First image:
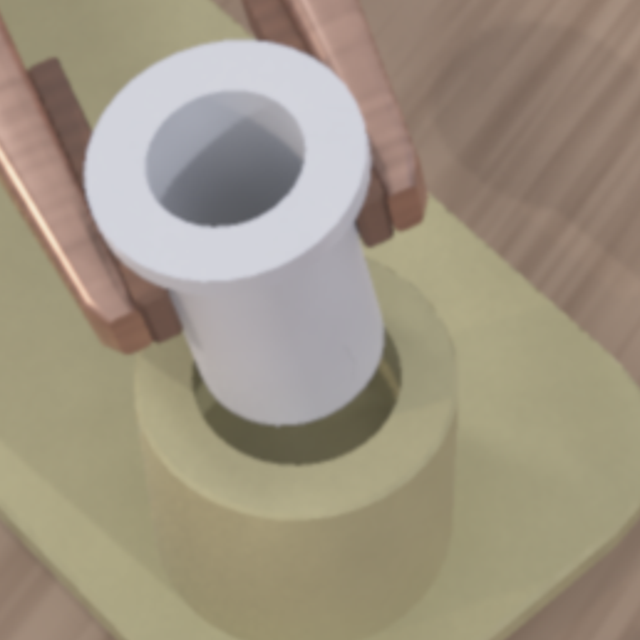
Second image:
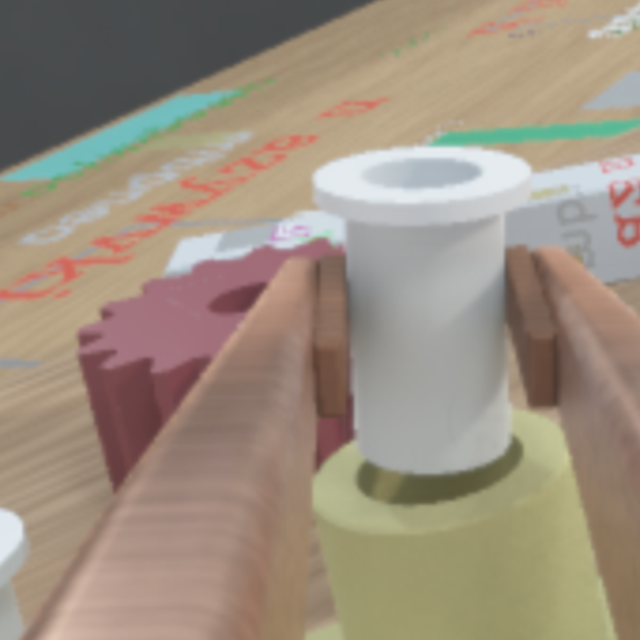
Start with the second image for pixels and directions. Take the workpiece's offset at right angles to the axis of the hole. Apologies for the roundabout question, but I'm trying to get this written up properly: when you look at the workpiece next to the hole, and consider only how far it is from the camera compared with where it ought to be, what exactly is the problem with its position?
It's too close to the camera

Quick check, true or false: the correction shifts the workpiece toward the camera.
False

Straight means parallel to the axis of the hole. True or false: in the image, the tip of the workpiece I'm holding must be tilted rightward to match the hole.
True
